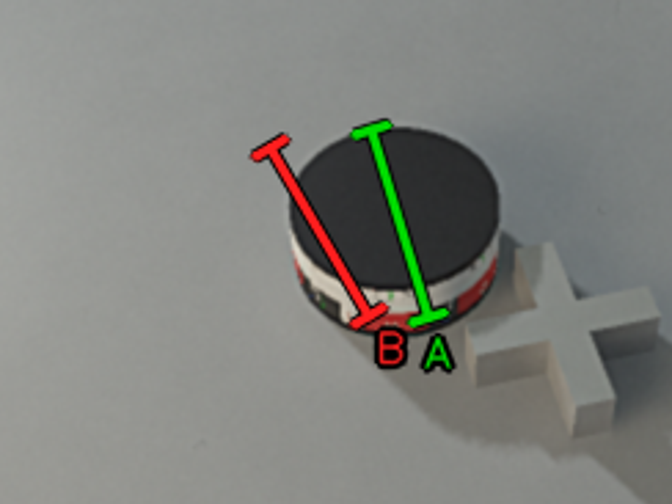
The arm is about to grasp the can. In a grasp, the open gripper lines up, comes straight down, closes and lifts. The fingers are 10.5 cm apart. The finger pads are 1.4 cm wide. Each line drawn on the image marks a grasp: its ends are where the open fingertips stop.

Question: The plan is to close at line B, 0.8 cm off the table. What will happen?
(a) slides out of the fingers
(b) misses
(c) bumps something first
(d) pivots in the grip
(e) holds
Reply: c
